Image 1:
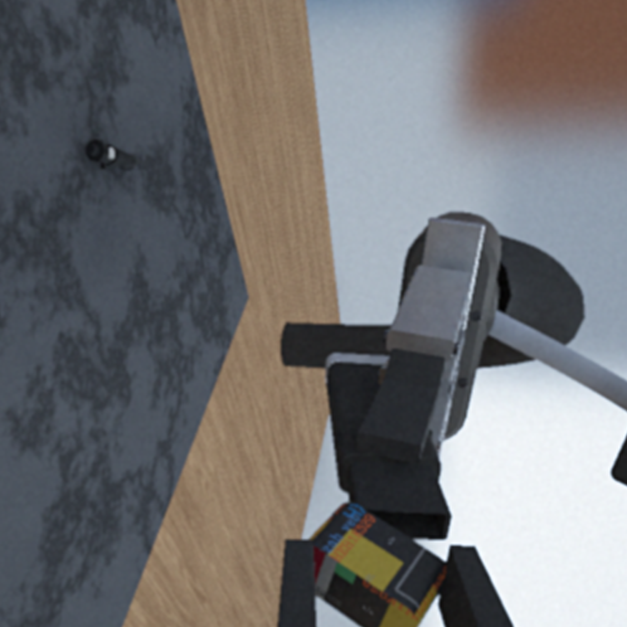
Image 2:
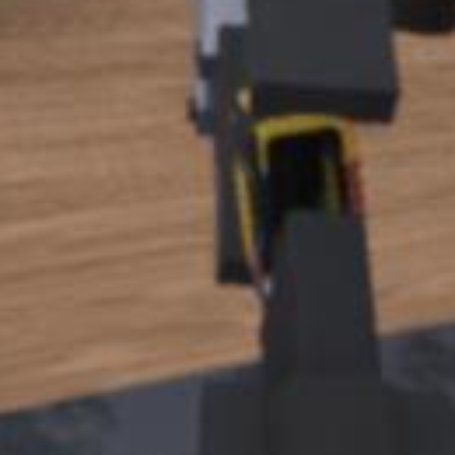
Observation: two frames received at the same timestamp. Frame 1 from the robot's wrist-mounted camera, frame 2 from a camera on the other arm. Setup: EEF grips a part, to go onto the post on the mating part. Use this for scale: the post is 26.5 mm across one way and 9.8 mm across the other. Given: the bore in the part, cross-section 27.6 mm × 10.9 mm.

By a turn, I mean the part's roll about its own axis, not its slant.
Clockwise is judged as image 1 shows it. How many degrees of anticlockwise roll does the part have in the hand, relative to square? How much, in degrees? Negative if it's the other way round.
-9.9

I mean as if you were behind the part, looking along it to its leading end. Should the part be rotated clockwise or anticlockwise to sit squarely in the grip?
anticlockwise

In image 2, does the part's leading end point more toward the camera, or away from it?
toward

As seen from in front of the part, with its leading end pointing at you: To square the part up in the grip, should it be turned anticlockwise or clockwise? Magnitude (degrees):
clockwise, 9.9°

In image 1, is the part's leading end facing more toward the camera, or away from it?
away
